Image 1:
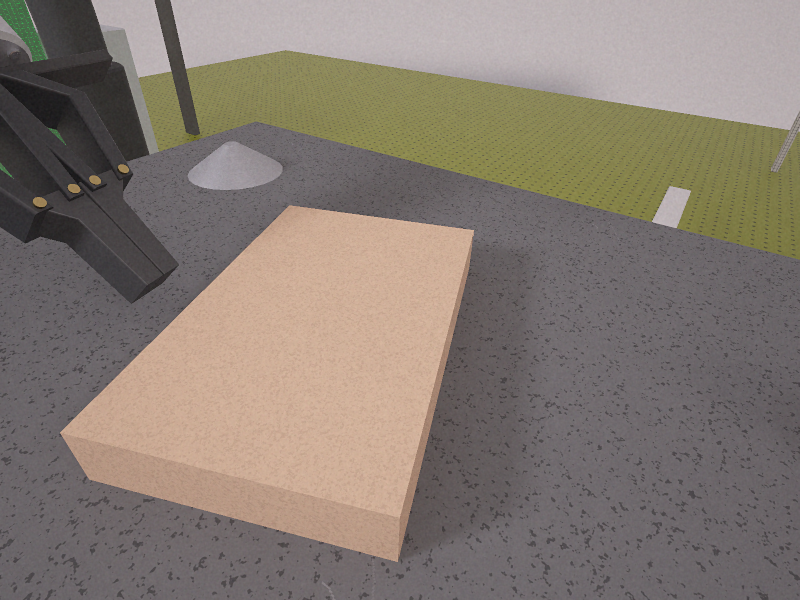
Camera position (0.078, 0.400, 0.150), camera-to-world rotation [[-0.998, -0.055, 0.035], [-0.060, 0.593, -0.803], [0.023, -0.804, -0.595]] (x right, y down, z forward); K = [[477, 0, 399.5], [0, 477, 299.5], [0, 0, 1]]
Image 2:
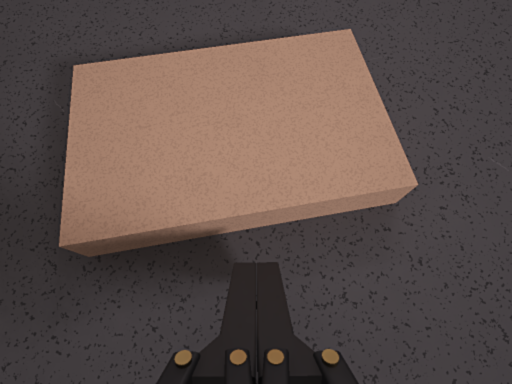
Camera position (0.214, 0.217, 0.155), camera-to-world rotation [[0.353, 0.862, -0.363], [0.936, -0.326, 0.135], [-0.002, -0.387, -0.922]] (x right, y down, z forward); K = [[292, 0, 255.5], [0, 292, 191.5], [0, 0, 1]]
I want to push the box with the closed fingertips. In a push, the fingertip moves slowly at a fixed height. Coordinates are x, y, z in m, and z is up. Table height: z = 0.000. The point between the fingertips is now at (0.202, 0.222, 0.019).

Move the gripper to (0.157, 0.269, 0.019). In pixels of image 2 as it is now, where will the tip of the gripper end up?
(309, 167)

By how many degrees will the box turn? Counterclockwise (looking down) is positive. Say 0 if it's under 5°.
18

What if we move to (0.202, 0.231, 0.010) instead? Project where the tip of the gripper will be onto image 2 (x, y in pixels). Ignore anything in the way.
(275, 278)

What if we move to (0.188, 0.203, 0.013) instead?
(209, 270)

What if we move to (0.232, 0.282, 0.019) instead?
(410, 299)

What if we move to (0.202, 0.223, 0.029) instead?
(259, 279)

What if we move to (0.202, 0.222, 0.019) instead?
(258, 283)

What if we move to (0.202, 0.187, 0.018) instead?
(182, 313)
